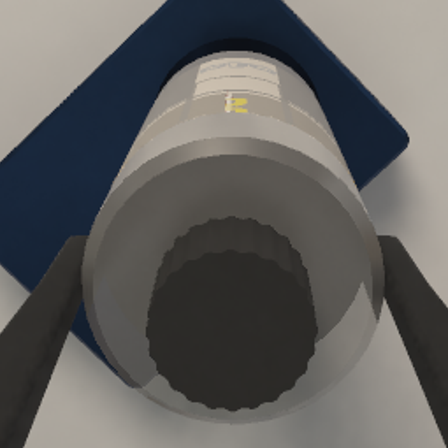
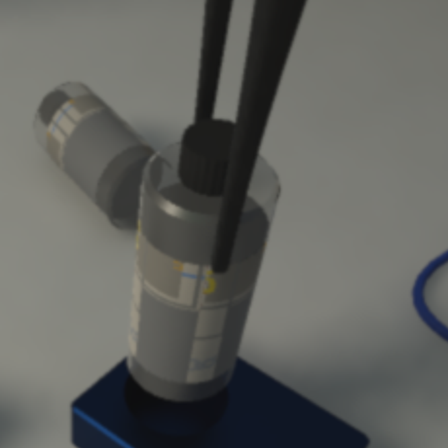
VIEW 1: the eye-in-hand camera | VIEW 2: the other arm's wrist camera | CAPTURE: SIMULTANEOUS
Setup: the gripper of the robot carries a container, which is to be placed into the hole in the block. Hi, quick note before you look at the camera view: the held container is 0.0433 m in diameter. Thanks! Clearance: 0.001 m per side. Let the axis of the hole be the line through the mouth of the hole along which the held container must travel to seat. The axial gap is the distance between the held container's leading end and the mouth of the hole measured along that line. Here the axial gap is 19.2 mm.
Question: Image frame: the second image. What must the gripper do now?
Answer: It's lined up and straight, so push it straight in.
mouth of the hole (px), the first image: (237, 121)
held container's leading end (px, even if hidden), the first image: (236, 137)
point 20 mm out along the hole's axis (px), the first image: (237, 140)
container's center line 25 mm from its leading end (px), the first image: (235, 166)
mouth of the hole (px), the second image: (176, 393)
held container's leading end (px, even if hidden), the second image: (179, 363)
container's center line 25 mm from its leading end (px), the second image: (187, 318)
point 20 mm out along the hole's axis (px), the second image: (181, 361)
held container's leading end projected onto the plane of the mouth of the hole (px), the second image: (174, 394)
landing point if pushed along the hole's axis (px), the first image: (236, 119)

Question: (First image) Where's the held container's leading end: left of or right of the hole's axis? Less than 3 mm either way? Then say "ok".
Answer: ok

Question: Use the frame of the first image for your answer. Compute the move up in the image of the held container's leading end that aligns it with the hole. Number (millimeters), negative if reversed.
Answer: -1
